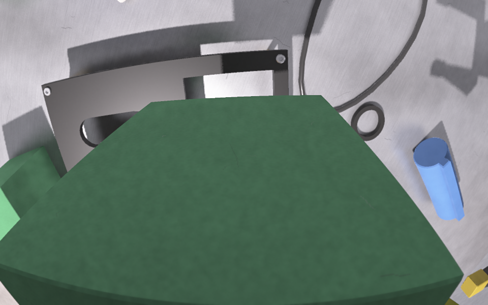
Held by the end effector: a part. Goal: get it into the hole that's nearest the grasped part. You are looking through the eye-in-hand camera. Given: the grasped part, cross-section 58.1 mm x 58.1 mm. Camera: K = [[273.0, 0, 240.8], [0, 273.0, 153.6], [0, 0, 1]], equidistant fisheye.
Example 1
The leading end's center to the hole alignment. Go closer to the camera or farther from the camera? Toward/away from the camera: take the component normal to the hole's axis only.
Farther
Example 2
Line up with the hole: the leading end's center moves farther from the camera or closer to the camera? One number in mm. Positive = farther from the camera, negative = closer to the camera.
9
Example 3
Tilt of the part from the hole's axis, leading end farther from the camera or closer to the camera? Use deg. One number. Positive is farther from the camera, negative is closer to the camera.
2.6
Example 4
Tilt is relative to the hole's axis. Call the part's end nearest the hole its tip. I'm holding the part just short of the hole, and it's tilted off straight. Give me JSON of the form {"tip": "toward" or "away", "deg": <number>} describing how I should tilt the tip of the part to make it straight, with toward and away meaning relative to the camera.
{"tip": "toward", "deg": 2.6}
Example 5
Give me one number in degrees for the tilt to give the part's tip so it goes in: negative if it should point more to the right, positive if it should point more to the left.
+8.0°
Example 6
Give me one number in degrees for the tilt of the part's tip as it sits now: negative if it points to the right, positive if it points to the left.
-8.0°
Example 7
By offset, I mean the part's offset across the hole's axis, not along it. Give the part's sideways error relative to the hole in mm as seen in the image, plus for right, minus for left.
-2 mm
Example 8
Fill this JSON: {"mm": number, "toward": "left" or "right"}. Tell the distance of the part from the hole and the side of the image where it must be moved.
{"mm": 2, "toward": "right"}
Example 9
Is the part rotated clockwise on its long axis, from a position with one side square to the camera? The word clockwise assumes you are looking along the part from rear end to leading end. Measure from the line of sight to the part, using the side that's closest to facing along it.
No
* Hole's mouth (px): (232, 116)
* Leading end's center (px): (238, 173)
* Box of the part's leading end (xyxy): [151, 94, 321, 230]
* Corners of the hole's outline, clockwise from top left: (182, 78), (274, 70), (275, 151), (194, 159)
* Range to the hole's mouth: 18.6 cm
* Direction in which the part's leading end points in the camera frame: [0.04, -0.43, 0.90]
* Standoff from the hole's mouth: 88 mm
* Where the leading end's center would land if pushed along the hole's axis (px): (226, 105)
